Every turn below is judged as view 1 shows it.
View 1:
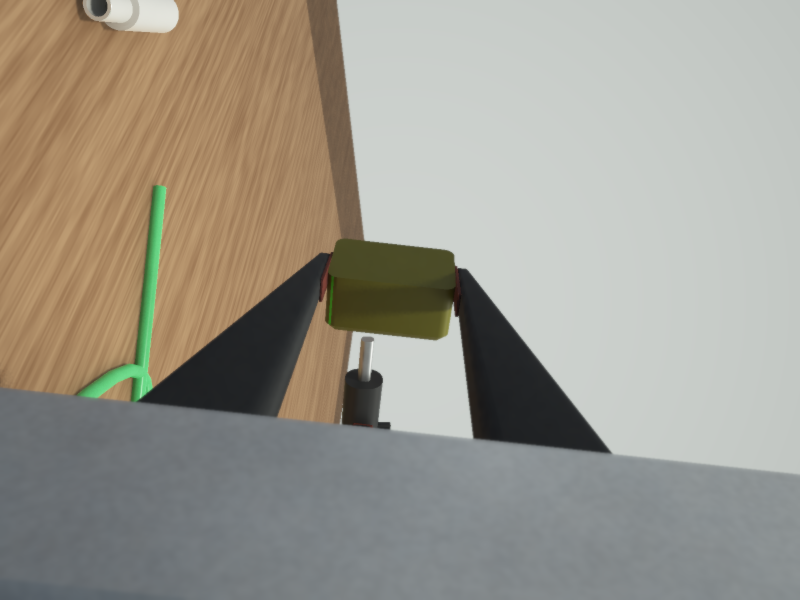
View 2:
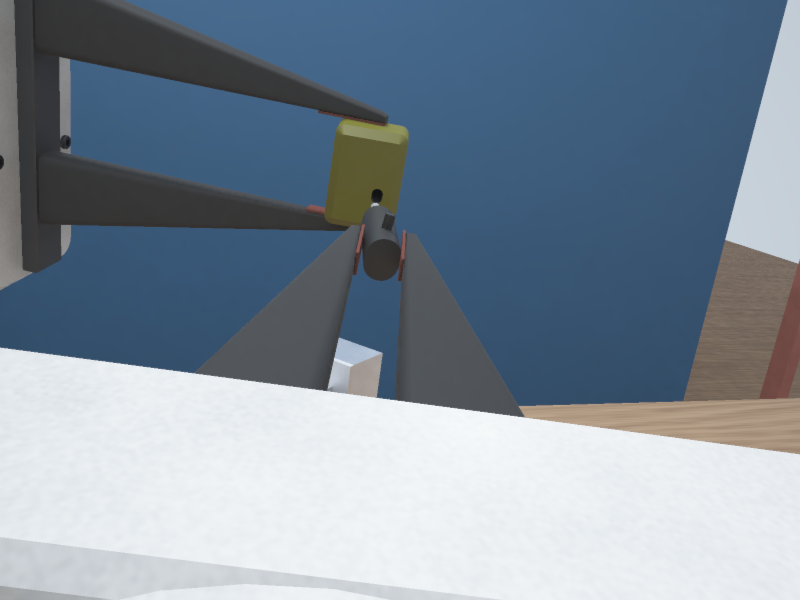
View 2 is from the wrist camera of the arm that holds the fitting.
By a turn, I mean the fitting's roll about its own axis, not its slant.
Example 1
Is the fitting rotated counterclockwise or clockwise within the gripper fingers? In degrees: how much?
counterclockwise, 9°

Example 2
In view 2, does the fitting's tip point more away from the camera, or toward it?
away
